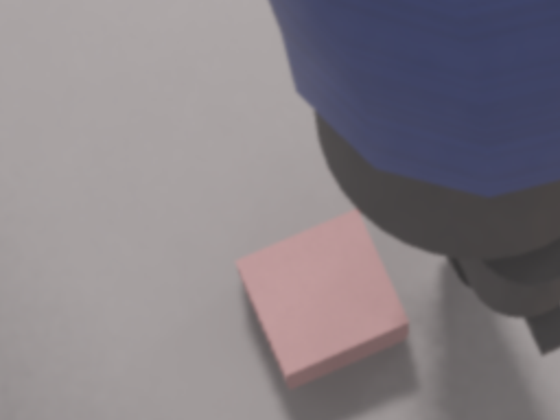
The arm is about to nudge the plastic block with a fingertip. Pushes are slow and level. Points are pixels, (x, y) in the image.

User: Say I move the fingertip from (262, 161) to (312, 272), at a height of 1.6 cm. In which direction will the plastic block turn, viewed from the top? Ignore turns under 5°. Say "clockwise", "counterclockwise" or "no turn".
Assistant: no turn
